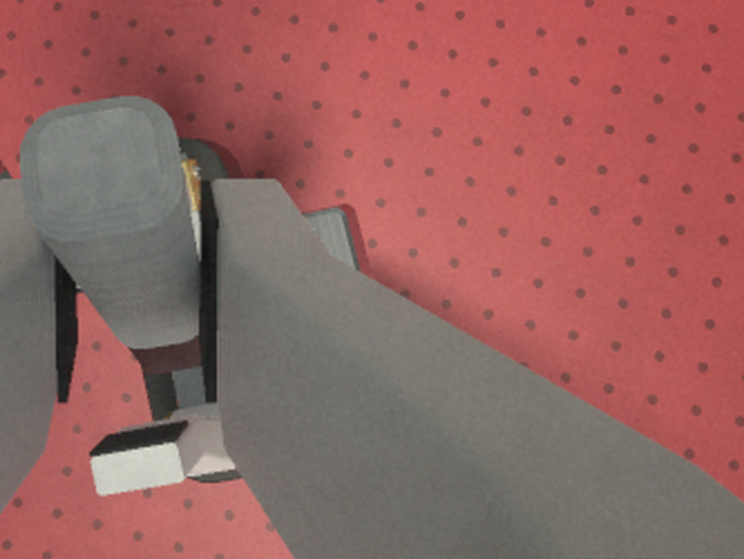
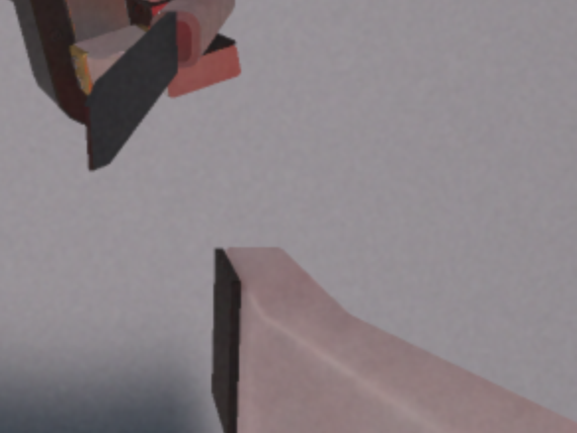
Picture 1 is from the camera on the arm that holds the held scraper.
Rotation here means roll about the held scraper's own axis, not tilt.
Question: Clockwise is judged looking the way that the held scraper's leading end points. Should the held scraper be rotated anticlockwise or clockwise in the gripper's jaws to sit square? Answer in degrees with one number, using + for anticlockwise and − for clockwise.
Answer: -8
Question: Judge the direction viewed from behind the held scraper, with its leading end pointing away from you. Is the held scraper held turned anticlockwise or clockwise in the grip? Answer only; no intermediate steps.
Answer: anticlockwise
